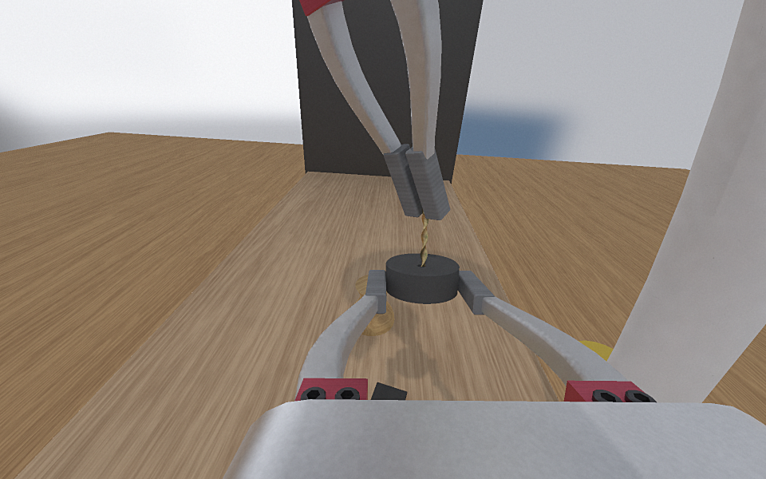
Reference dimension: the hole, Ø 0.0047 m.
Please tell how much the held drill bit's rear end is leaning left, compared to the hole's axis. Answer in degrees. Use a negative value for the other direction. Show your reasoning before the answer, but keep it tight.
Leading end at (423, 265)
20 mm back along its center line: (424, 229)
If it were straight, that would be at (424, 229)
The difference has a component of 0.1 px right
At about 1.9 px/mm, that's 0.1 / 1.9 = 0.1 mm
Its rear end leans asin(0.1 / 20) = 0° that way
Answer: 0
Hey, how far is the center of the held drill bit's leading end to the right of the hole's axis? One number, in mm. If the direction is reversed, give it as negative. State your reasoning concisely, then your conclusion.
Leading end at (423, 265), hole at (421, 265)
Gap along the axis ≈ 0.2 mm
Pushed straight in, it lands at (423, 266)
Its miss has a component of 1.8 px right
Scale that way ≈ 1.84 px/mm
Offset = 1.8 / 1.84 = 1.0 mm
Answer: 1.0
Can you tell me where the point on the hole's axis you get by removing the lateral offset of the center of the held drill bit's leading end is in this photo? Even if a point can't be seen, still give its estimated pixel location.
(421, 265)
